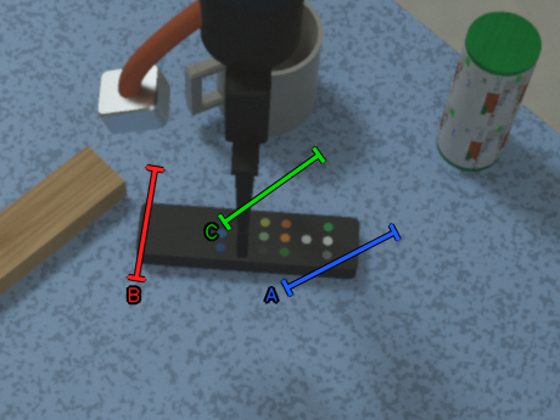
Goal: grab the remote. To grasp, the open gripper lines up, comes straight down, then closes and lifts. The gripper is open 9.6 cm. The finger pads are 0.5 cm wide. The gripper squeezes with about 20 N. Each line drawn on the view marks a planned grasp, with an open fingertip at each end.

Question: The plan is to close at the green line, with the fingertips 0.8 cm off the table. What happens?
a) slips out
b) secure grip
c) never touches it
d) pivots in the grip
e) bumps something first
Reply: e
